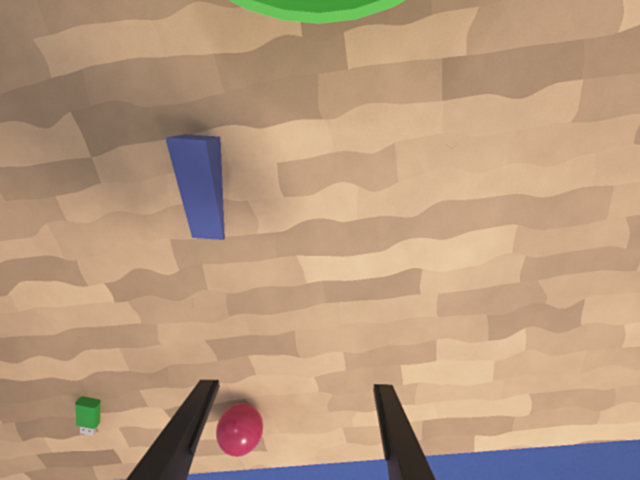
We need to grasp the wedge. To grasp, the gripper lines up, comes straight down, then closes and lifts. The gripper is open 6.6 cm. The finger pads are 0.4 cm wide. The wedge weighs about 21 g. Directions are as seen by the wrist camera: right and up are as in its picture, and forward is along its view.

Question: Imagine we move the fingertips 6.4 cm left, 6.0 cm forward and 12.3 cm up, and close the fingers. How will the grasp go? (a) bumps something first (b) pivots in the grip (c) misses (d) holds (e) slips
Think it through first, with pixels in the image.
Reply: Open fingertips: (145, 139) and (252, 141)
Their height above the table: 0.5 cm
Way in: clear.
The fingers overlap it by 2.2 cm from their tips.
Width at the pads: 2.1 cm
Once gripped, the pads press on it head-on.
Weight: about 21 g
Center of mass: (200, 178), 2.3 cm horizontally from the middle of where it's gripped
The pads can hold that.
Answer: d

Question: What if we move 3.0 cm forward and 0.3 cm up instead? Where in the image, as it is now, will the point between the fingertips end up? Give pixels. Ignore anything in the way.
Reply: (300, 353)

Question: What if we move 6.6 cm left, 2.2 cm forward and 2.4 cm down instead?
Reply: (165, 413)
